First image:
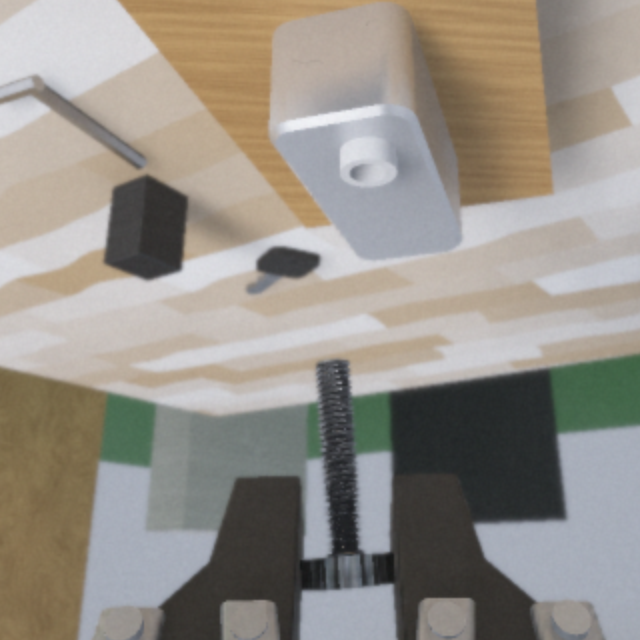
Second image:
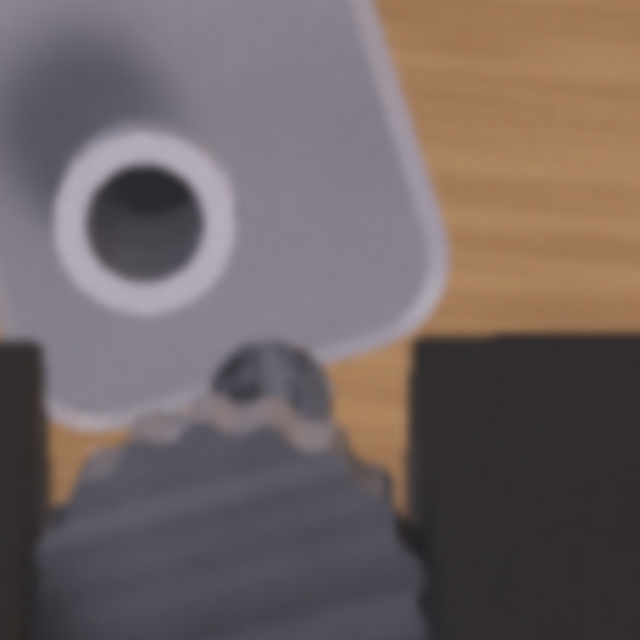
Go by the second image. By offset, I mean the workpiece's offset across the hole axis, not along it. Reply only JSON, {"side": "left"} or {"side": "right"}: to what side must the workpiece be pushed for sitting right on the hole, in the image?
{"side": "left"}
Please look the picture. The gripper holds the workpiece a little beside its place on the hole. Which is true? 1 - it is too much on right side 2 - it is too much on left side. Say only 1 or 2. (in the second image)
1
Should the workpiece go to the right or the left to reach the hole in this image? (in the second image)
The left
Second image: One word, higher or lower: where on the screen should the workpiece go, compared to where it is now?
higher
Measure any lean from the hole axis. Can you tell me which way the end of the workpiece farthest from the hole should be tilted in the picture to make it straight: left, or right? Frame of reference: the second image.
Right
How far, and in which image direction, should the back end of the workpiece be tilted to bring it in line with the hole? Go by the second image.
4° to the right
